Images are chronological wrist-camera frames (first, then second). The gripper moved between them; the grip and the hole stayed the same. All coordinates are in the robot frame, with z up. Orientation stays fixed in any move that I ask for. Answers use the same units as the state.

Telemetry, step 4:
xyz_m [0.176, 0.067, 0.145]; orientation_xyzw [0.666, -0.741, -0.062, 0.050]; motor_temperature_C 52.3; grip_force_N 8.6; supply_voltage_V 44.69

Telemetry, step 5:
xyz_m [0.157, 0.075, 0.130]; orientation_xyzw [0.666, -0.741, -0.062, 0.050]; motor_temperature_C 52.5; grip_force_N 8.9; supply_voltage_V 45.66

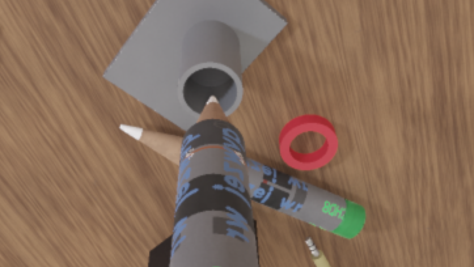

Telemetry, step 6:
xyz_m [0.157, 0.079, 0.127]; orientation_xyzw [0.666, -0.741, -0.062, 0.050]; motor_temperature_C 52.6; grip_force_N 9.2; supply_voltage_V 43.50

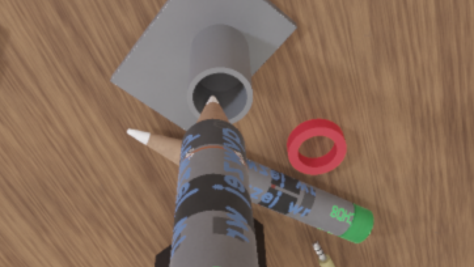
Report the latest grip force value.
9.2 N
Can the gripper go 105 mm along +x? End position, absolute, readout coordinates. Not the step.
[0.262, 0.079, 0.127]
